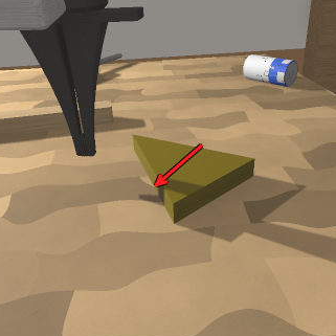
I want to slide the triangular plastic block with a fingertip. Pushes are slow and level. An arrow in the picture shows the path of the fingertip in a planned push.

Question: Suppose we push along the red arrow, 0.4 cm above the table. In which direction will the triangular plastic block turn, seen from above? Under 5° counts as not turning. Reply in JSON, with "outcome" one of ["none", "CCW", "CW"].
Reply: {"outcome": "CCW"}
